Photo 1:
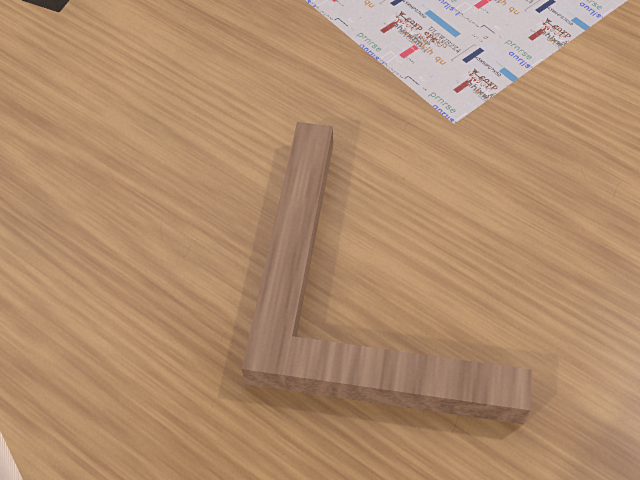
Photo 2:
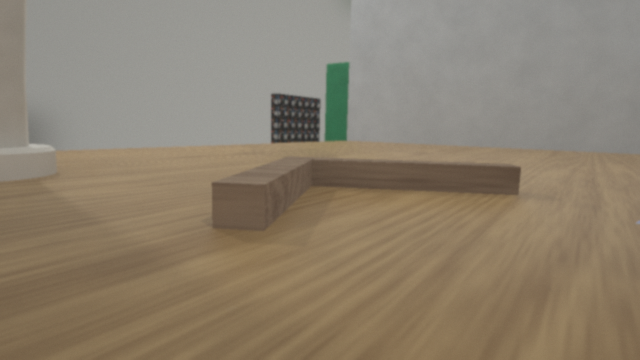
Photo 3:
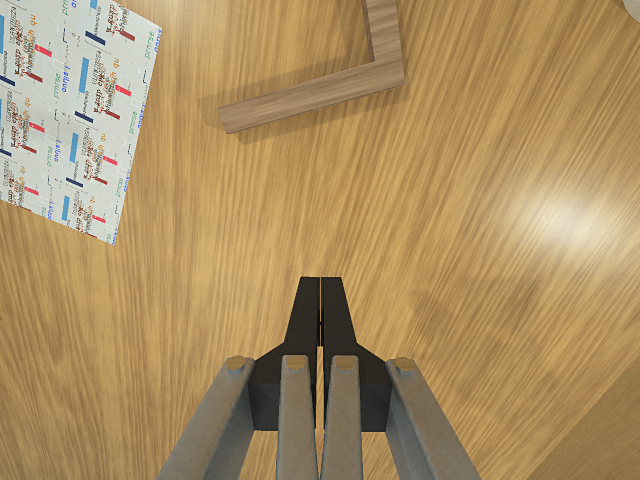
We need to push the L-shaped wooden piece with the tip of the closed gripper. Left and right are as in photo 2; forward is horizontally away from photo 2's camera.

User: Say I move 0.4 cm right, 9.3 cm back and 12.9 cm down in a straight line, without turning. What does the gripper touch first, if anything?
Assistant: Nothing
